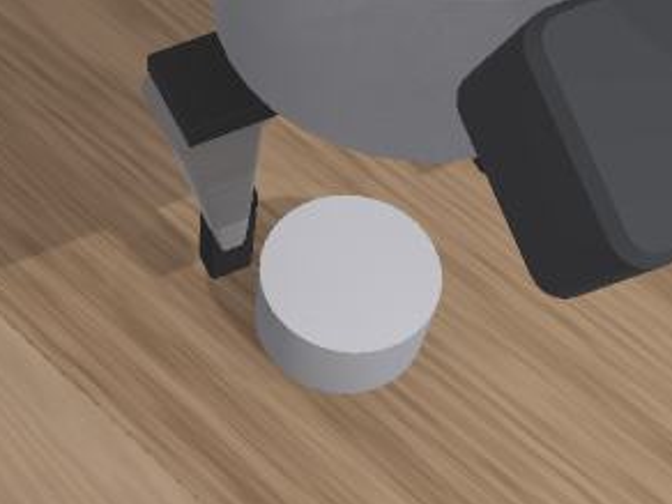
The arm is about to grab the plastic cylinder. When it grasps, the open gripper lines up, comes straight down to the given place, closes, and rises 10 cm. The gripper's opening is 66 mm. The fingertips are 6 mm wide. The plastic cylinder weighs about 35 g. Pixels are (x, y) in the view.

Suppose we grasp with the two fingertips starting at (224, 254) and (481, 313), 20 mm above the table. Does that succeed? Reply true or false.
true
